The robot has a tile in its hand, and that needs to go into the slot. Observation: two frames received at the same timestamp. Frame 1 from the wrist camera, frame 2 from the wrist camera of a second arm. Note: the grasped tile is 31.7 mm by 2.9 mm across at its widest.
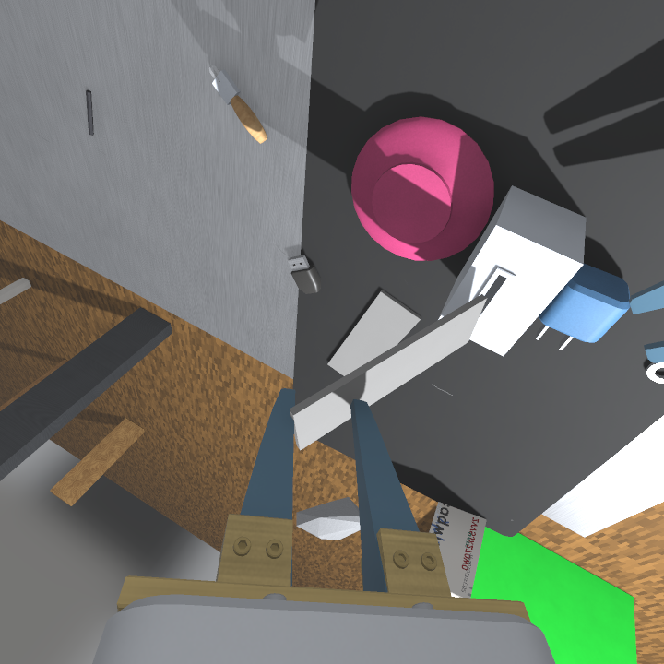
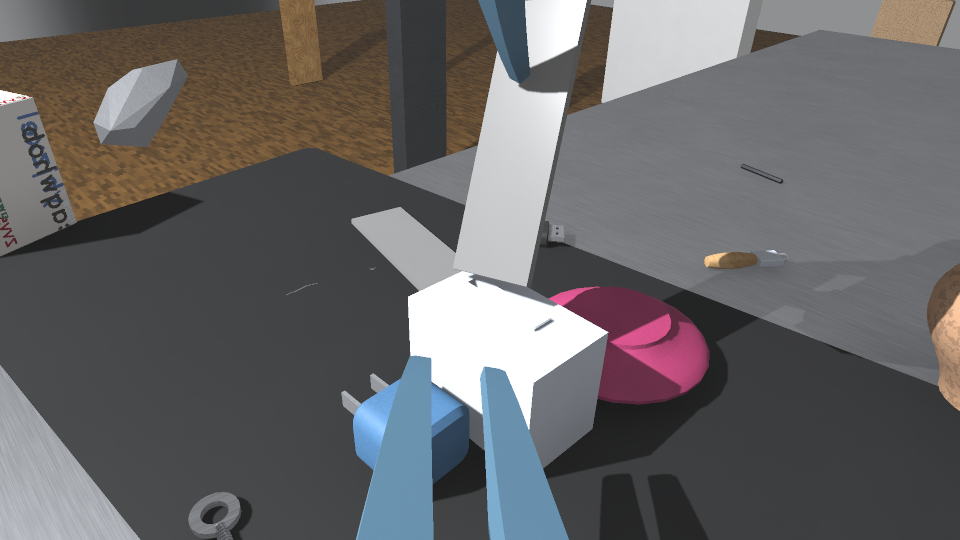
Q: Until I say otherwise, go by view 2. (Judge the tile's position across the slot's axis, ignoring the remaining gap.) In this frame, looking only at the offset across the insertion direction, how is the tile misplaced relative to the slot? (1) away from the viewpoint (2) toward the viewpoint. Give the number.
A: 1

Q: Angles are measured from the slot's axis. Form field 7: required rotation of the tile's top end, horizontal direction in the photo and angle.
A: Left, 9°

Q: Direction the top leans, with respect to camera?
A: Away from the camera.

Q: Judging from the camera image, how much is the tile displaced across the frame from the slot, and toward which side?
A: 4.9 mm toward the left

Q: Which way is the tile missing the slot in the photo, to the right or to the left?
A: It's missing it to the left.

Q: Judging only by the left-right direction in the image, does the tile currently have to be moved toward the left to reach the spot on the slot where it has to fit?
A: No
